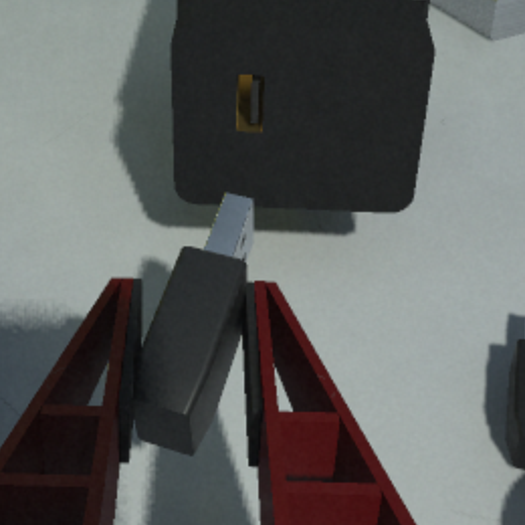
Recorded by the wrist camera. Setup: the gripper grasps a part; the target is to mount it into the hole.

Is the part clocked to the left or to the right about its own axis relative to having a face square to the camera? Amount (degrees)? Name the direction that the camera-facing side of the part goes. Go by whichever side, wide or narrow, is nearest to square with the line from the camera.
left, 12°
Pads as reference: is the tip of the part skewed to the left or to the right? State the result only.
right
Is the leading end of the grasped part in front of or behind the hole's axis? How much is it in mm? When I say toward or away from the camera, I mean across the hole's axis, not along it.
in front, 3 mm
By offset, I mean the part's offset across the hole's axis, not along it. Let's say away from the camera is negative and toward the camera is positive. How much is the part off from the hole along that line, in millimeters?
+3 mm
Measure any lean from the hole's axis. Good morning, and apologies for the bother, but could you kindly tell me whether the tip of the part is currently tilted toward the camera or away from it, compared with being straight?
Toward
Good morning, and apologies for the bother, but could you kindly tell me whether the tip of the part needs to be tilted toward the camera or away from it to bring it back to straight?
Away
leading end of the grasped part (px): (240, 217)
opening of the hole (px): (250, 104)
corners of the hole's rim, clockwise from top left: (237, 74), (264, 75), (262, 132), (236, 131)
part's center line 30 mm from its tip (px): (177, 389)
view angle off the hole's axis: 31°
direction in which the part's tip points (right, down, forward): [0.32, -0.75, 0.58]
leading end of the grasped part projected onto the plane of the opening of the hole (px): (250, 89)
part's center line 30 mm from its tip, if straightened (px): (228, 358)
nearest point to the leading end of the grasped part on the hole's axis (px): (239, 233)
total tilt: 22°
